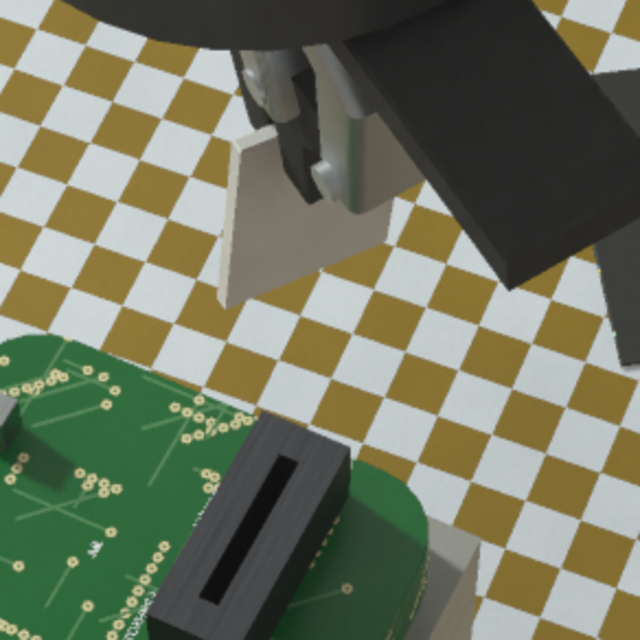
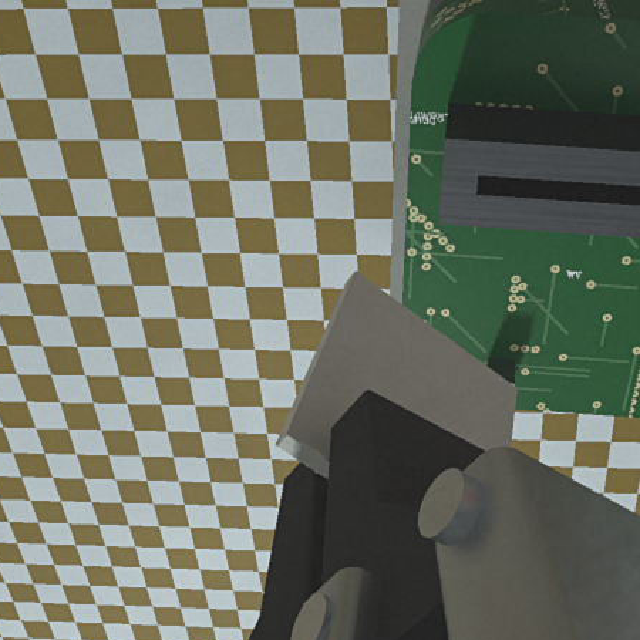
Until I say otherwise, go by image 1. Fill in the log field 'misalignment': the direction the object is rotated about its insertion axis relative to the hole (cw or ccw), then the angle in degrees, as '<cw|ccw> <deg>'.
cw 34

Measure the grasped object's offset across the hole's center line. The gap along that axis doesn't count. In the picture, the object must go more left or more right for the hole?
More left

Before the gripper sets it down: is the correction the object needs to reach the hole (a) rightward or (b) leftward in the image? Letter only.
b

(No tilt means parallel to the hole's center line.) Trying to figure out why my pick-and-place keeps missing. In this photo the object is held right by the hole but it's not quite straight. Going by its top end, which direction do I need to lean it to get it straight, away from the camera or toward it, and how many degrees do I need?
Toward the camera, 3°

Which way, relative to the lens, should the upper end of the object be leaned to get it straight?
Toward the lens

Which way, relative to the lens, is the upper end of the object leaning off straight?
Away from the lens

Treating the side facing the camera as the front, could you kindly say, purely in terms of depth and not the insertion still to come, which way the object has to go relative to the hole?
Toward the front

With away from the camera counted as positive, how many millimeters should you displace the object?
-15.1 mm

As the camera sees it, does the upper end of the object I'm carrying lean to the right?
Yes
